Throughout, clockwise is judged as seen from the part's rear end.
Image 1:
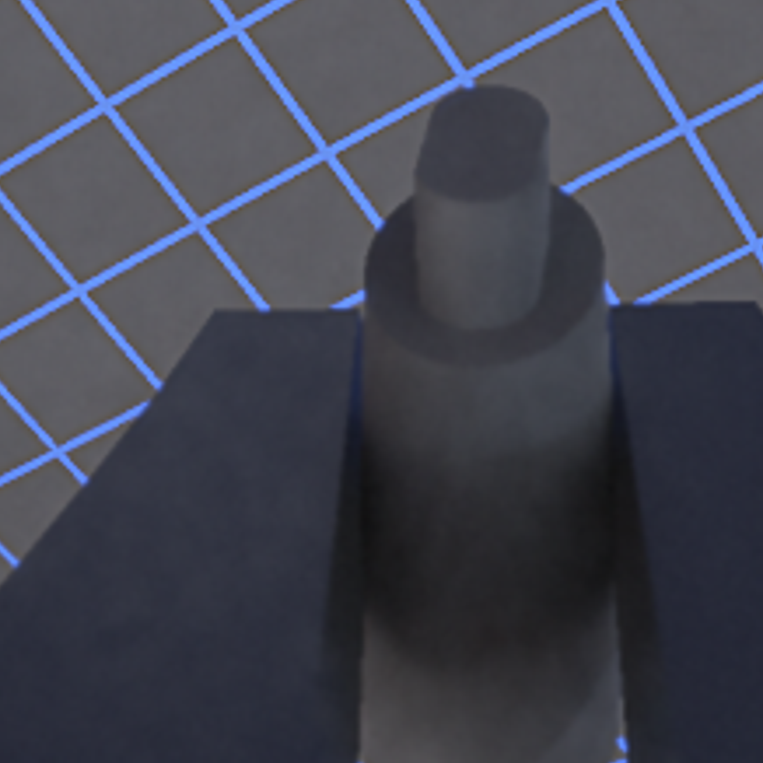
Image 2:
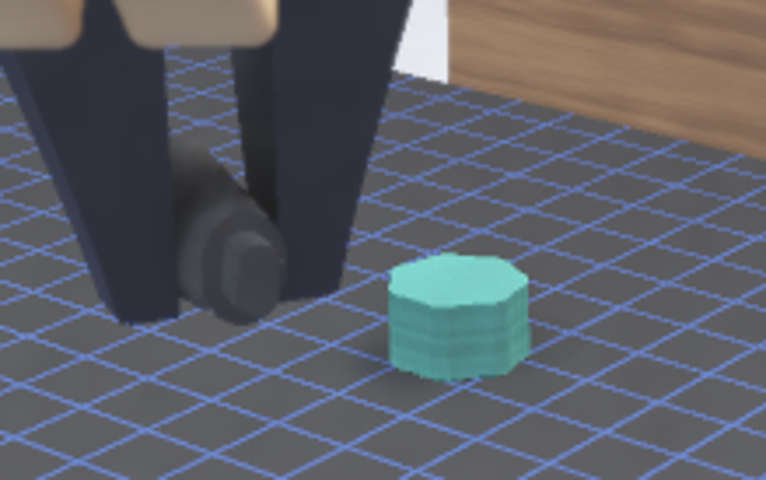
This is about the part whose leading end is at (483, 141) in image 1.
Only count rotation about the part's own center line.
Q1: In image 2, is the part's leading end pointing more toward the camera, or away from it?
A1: Toward
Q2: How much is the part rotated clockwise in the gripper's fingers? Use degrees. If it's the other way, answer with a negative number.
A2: -8
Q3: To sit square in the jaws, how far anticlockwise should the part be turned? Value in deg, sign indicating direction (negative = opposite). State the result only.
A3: -8
